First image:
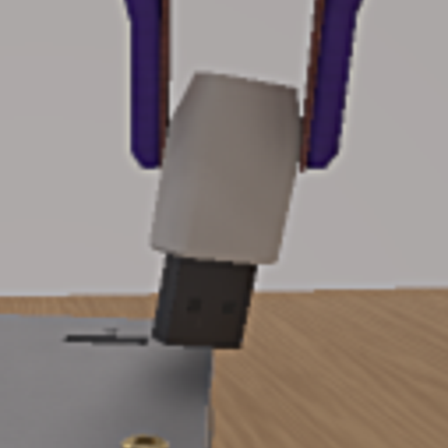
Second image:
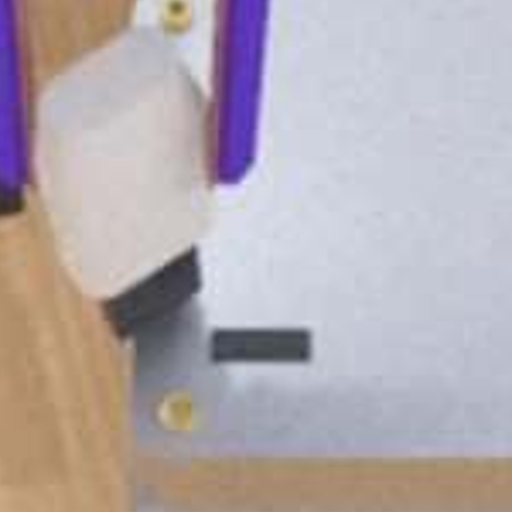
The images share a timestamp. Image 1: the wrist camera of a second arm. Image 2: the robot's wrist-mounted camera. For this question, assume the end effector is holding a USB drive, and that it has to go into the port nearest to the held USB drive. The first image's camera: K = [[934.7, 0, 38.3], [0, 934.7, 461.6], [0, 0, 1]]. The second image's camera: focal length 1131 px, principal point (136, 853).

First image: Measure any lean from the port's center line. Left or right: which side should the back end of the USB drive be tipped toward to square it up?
Left

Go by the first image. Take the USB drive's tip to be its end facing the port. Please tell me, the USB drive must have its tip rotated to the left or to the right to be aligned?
To the right.

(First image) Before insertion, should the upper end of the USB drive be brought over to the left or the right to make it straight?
left

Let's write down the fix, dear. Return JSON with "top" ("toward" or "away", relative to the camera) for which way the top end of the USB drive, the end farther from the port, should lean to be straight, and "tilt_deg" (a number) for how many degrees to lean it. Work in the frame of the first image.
{"top": "toward", "tilt_deg": 3}

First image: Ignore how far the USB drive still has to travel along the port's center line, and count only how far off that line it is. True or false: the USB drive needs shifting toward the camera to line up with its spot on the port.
False

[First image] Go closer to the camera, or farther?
Farther.

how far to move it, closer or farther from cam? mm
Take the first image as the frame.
farther, 6 mm

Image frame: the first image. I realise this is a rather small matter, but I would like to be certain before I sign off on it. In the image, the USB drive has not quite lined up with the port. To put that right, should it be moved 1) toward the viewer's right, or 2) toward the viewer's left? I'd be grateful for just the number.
2
